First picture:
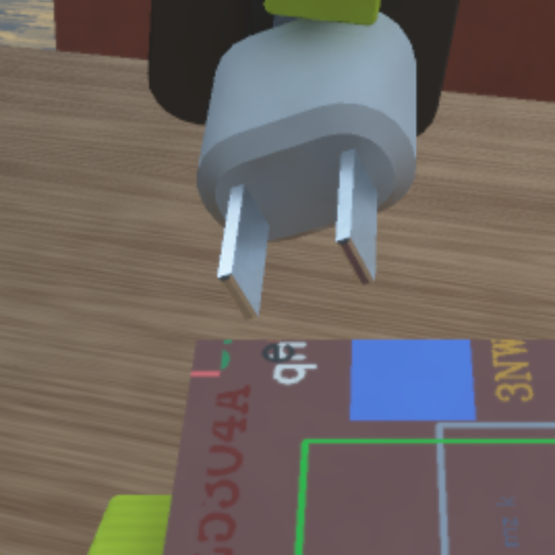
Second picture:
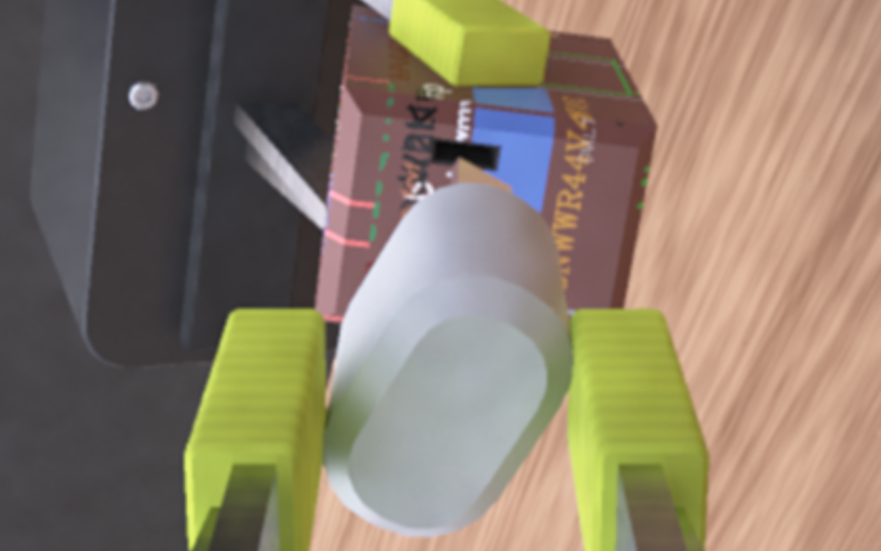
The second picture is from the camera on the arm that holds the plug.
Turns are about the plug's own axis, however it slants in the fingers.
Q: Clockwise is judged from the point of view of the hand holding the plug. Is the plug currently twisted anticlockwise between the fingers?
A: No

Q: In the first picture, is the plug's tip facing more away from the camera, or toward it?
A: Toward

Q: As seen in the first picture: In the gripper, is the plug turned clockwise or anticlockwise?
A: Anticlockwise

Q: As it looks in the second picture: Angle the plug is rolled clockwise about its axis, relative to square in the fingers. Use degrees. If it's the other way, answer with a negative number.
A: +30

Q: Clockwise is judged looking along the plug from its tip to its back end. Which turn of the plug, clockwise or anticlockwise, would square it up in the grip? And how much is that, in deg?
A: Clockwise, 30 degrees
